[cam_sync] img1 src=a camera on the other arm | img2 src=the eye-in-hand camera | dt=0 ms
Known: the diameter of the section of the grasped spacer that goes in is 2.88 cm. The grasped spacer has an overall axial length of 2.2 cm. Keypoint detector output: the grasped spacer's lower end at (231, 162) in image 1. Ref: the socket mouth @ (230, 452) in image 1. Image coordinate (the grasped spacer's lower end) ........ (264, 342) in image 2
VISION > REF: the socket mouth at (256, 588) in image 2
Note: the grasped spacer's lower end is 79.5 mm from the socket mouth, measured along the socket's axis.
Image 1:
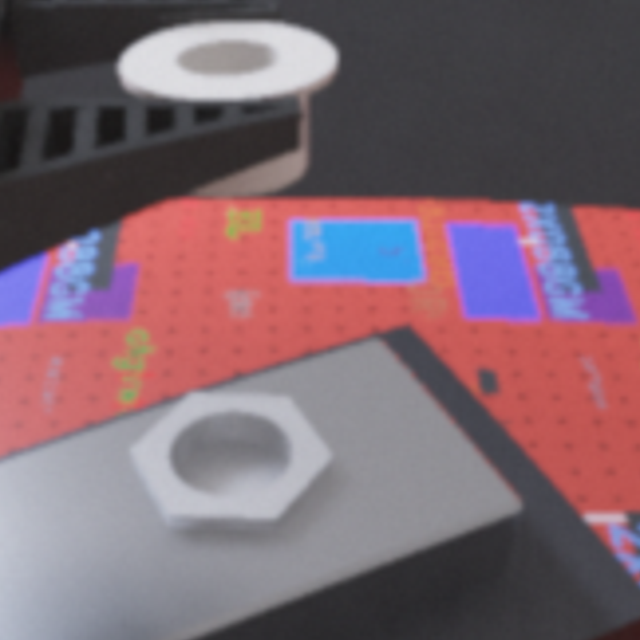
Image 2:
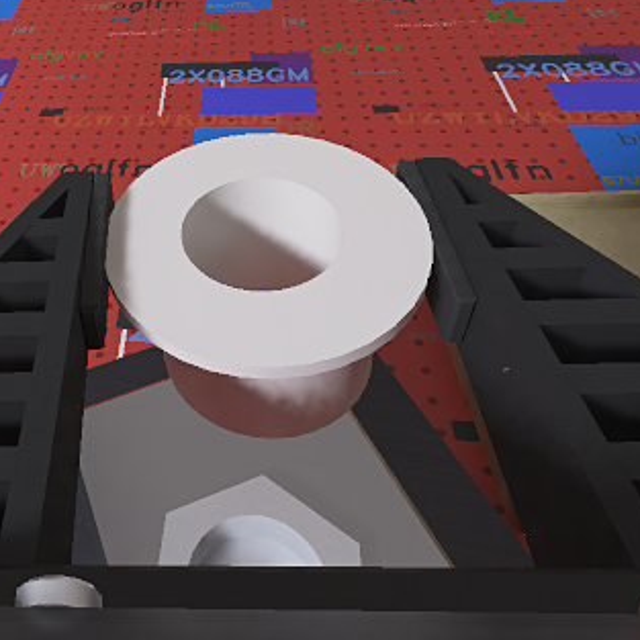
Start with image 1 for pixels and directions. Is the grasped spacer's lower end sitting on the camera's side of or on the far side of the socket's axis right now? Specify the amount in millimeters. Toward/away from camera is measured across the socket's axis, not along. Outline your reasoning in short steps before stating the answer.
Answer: Image 1: leading end at (231, 162), socket at (230, 452)
Image 2: leading end at (264, 342), socket at (256, 588)
Let g be the gap along the axis, d the offset away from image 1's camera, and s the offset to the right in image 1
s ≈ 2.7 mm
In image 1 it looks 56.8 mm out along the axis: 0.72 g + 0.69 d = 56.8
In image 2 it looks 0.3 mm across the axis (right is positive): -1.0 d - 0.1 s = 0.3
Solving: g = 79.4 mm, d = -0.6 mm
Final answer: 0.6 mm to the camera's side

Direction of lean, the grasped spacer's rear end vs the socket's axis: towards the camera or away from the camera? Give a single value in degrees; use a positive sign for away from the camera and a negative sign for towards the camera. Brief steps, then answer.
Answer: Leading end at (231, 162)
20 mm back along its center line: (228, 69)
If it were straight, that would be at (228, 71)
The difference has a component of 1.9 px away from the camera
At about 2.19 px/mm, that's 1.9 / 2.19 = 0.9 mm
Its rear end leans asin(0.9 / 20) = 3° that way, so its leading end points towards the camera
Final answer: 3

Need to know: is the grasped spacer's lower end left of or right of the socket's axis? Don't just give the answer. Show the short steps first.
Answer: Leading end at (231, 162), socket at (230, 452)
Gap along the axis ≈ 79.5 mm
Pushed straight in, it lands at (242, 453)
Its miss has a component of 11.2 px right
Scale that way ≈ 4.19 px/mm
Offset = 11.2 / 4.19 = 2.7 mm
Final answer: Right
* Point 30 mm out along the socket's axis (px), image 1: (225, 355)
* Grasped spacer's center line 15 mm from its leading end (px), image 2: (261, 271)
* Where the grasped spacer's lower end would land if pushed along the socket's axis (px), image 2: (258, 574)
